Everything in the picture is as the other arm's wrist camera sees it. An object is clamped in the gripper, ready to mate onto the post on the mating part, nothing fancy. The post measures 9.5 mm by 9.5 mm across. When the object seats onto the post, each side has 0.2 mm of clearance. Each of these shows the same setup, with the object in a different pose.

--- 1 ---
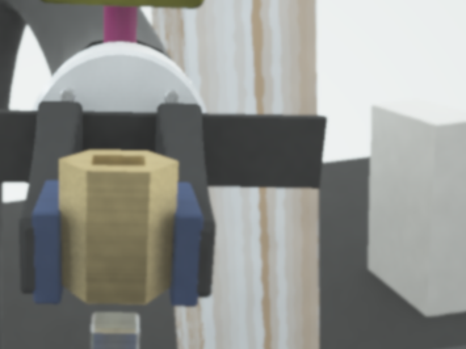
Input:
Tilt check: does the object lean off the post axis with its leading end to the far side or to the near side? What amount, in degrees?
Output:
0 deg

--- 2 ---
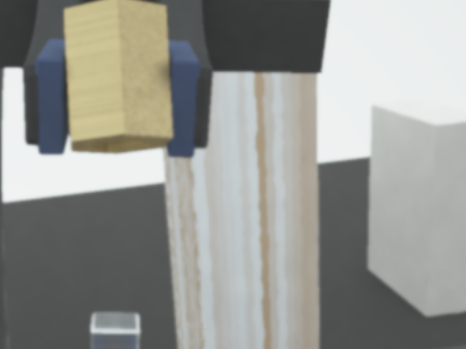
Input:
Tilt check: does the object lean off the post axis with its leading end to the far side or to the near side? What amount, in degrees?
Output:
20 deg to the near side

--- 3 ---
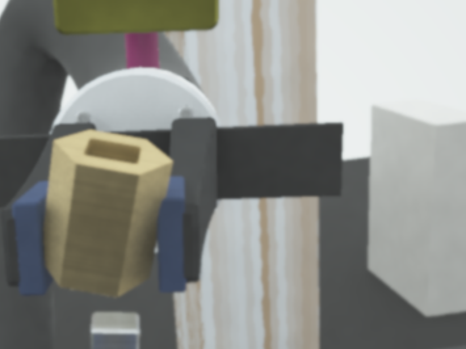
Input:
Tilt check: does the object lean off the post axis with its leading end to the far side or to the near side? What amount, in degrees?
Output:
9 deg to the far side

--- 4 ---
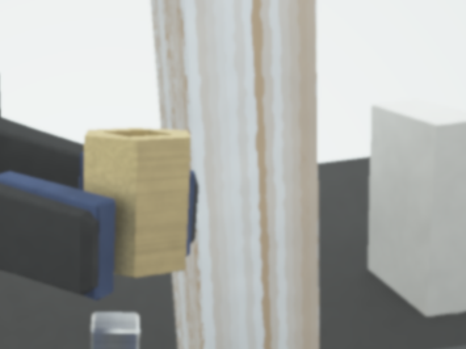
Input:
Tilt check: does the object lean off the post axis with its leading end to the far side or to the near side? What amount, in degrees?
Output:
3 deg to the near side

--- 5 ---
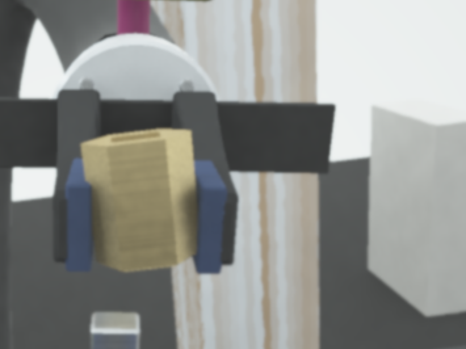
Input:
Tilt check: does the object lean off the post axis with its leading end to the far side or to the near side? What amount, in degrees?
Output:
3 deg to the near side

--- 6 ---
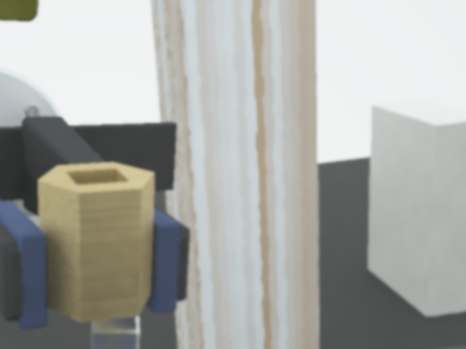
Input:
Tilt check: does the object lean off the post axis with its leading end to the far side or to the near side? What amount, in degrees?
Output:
2 deg to the far side

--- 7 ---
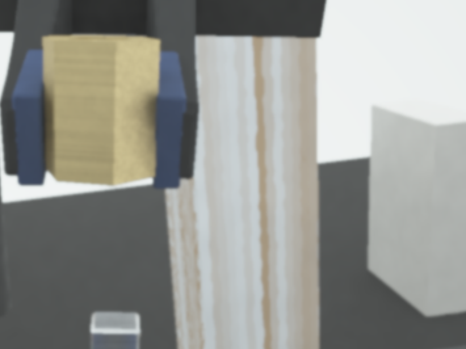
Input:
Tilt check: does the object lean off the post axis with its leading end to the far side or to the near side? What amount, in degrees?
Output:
0 deg

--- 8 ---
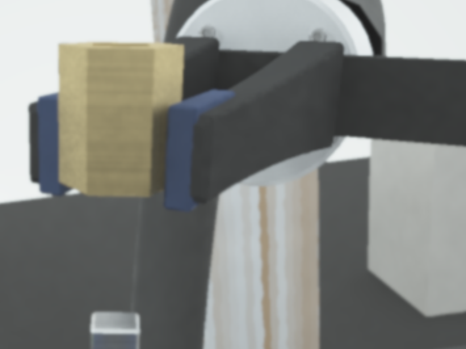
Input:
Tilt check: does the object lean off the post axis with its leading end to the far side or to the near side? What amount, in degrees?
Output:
0 deg
